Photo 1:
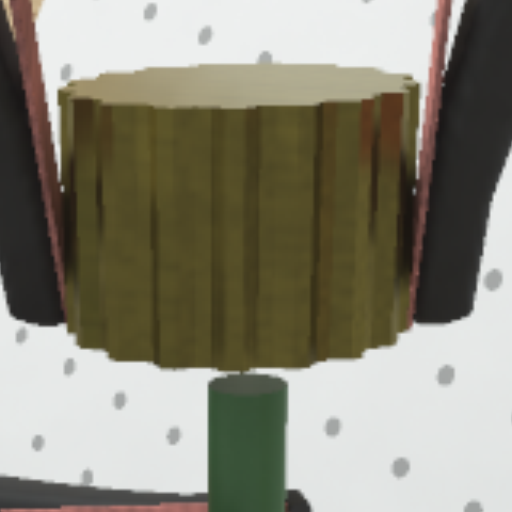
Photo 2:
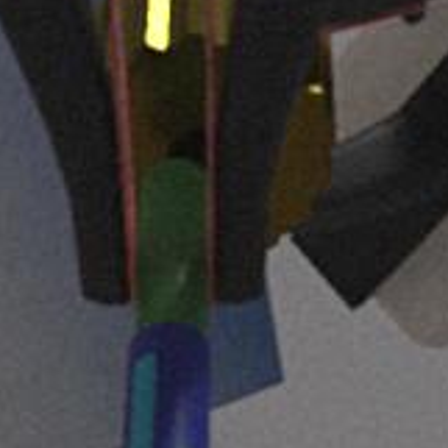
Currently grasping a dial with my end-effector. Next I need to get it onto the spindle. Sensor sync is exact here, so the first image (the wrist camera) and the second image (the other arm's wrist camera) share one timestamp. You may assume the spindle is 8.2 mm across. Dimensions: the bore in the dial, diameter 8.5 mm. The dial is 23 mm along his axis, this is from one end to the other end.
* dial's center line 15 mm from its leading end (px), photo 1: [237, 169]
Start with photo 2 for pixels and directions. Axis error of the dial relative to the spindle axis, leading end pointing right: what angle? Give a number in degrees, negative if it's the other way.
-0.3
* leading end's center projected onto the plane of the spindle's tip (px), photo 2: [200, 190]
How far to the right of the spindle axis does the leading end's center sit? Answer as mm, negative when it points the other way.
3.0
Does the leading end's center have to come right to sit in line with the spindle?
no
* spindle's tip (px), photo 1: [247, 384]
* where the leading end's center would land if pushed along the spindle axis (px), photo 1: [236, 391]
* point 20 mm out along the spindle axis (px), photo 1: [250, 181]
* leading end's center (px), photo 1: [236, 326]
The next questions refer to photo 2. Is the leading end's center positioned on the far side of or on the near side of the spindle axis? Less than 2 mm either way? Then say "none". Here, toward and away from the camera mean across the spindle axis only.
none
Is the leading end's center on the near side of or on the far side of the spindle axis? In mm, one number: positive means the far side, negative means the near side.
0.5
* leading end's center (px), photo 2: [201, 157]
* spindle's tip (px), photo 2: [176, 186]
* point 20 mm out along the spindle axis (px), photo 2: [179, 91]
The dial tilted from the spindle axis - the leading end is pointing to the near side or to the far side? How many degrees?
0.2 degrees to the near side
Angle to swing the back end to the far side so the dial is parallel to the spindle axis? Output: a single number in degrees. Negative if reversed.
-0.2
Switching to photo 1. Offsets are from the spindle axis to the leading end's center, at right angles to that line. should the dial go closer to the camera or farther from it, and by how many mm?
farther from the camera, 2.8 mm
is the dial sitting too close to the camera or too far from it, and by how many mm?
too close to the camera, 2.8 mm
